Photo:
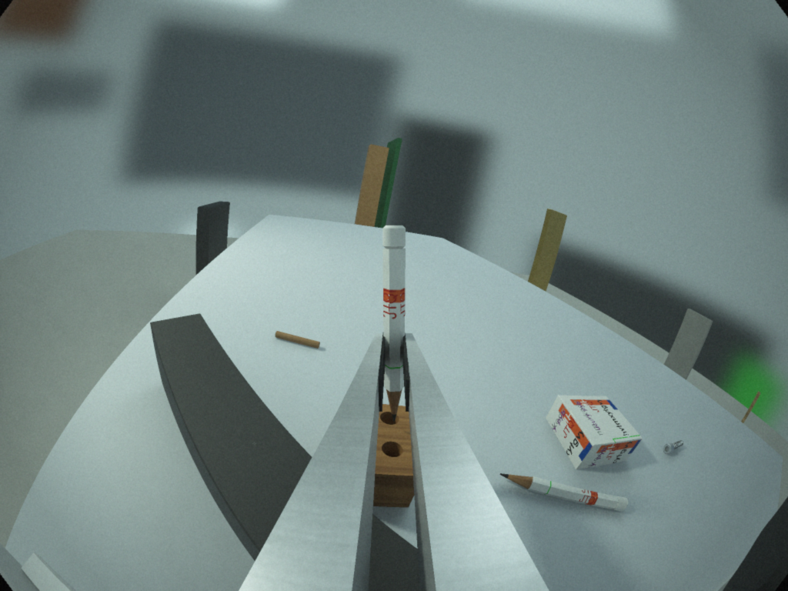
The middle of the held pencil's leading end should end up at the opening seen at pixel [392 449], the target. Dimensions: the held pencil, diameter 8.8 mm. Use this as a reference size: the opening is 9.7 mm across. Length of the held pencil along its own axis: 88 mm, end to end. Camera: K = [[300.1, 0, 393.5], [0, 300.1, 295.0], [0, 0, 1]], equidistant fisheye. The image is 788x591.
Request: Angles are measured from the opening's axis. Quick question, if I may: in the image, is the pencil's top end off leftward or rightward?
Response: It is off 12° leftward.

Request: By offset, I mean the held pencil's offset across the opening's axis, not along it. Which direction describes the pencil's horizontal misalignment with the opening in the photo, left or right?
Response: Left

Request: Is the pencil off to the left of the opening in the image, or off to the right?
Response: It's off to the left.

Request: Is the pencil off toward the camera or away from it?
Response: away

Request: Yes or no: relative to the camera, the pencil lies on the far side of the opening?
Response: Yes

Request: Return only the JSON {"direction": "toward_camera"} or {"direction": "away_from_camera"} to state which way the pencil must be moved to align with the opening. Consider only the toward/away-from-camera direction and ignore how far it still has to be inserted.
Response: {"direction": "toward_camera"}

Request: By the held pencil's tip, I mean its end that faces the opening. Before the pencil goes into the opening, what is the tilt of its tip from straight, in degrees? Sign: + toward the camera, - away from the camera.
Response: +4°
